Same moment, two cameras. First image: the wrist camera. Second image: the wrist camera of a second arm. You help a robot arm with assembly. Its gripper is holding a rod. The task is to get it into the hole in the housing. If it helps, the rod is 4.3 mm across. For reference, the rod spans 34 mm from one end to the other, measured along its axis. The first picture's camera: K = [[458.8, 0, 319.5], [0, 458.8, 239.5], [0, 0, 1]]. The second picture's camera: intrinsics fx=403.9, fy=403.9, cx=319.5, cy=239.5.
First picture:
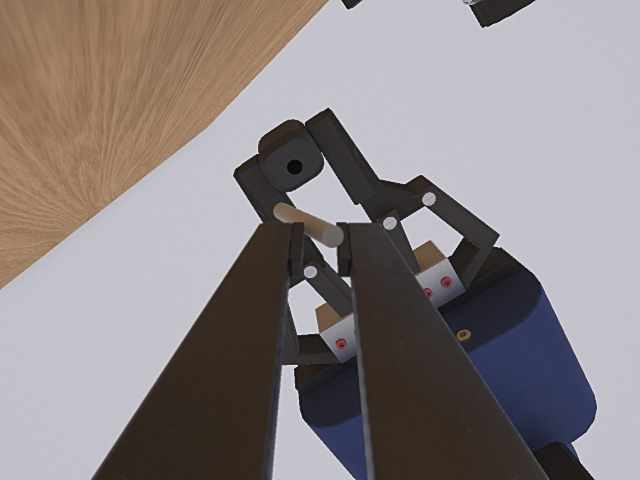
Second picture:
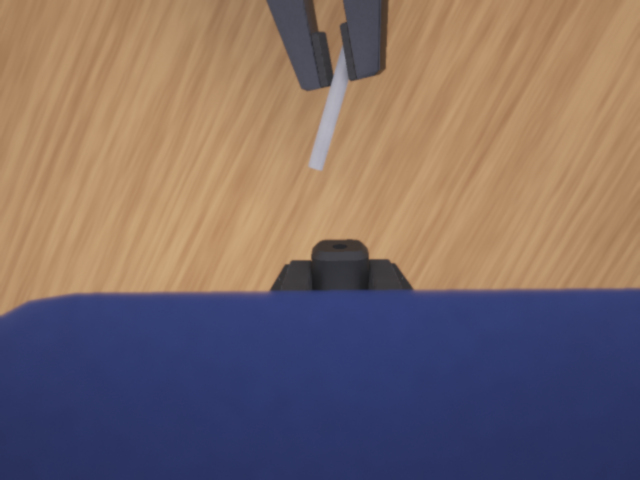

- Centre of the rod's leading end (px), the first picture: [281, 211]
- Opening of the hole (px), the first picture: [294, 167]
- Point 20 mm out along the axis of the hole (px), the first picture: [301, 188]
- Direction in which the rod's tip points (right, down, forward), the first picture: [-0.36, -0.20, 0.91]
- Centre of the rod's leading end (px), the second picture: [315, 168]
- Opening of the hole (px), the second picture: [339, 246]
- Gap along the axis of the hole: 25 mm
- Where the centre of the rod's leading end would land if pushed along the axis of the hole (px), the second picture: [317, 247]
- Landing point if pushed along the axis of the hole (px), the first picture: [276, 181]
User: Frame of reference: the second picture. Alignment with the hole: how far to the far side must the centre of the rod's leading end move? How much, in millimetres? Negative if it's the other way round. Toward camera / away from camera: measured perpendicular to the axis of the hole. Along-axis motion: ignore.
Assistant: 1
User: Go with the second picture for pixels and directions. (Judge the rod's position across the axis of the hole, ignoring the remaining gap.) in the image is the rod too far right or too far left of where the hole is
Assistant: too far left
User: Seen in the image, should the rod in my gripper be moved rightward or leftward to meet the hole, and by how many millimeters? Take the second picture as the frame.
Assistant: Rightward, 7 mm
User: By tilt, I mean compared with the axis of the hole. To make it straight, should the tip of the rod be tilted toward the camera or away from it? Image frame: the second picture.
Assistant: The tip should be tilted 3° away from the camera.
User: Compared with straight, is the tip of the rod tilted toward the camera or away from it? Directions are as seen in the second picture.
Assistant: The tip is tilted 3° toward the camera.
